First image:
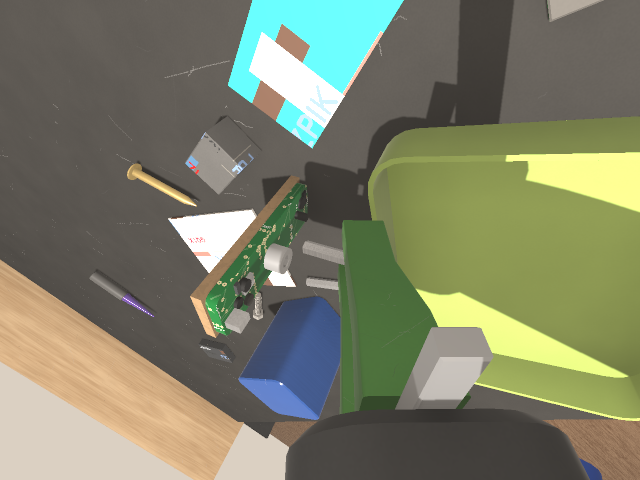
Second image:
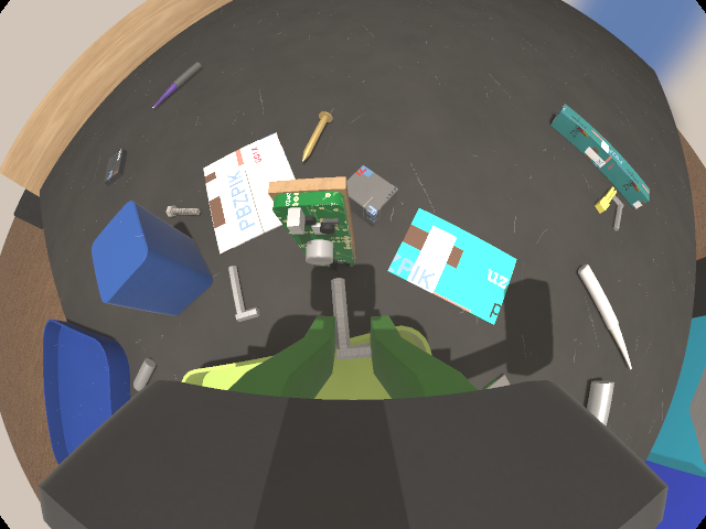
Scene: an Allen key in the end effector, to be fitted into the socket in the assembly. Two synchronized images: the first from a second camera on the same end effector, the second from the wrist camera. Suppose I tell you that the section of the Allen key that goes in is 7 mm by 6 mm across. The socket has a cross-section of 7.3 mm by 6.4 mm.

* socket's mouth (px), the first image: (286, 261)
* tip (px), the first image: (304, 246)
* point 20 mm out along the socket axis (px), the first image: (322, 273)
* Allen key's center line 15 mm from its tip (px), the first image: (332, 254)
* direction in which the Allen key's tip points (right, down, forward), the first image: [-0.90, -0.24, 0.36]
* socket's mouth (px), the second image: (319, 261)
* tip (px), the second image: (337, 279)
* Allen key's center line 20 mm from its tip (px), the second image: (340, 317)
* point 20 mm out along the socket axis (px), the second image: (318, 300)
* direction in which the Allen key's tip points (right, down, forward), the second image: [-0.09, -0.95, 0.31]
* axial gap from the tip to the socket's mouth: 8.1 mm
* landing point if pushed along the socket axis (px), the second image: (337, 264)
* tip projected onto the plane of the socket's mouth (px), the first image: (290, 242)
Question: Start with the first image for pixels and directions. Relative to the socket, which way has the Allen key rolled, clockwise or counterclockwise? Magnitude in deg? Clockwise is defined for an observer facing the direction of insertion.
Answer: Hard to tell from this view: somewhere between 8 degrees clockwise and 21 degrees counterclockwise. I'd look again from closer, or from another side.
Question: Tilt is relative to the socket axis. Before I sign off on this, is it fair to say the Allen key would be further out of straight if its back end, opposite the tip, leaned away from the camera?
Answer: No
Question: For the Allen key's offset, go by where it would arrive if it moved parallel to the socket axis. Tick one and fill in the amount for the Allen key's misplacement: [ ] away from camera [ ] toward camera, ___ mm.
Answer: Toward camera, 3.3 mm
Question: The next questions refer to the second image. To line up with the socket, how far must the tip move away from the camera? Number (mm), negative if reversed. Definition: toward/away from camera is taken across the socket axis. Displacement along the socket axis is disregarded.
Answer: -4.4
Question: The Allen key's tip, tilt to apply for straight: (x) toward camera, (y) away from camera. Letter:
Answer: x
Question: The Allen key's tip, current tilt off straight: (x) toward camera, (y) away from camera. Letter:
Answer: y
